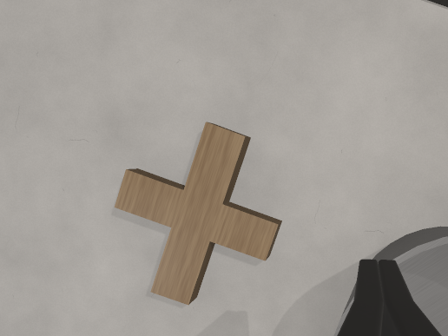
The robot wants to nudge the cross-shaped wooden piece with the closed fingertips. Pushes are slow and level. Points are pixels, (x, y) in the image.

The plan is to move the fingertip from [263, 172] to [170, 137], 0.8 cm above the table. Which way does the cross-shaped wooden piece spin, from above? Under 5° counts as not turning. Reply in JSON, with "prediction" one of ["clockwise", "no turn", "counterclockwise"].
{"prediction": "counterclockwise"}
